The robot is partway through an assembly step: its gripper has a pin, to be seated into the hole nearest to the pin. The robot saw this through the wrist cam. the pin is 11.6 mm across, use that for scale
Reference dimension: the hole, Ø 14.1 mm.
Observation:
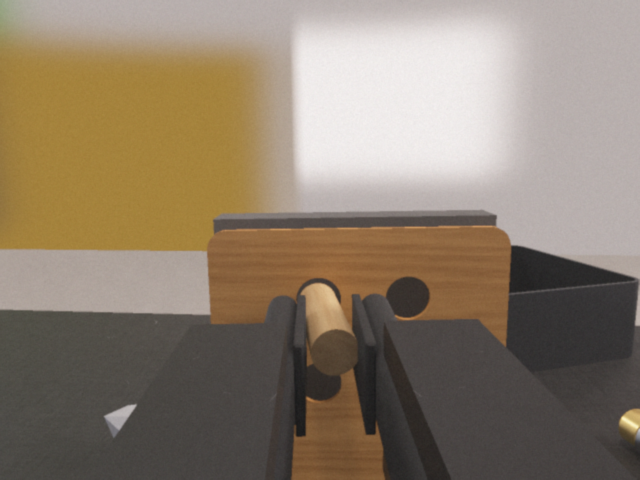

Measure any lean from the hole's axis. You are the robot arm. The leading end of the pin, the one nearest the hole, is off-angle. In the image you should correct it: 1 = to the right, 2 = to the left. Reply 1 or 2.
1
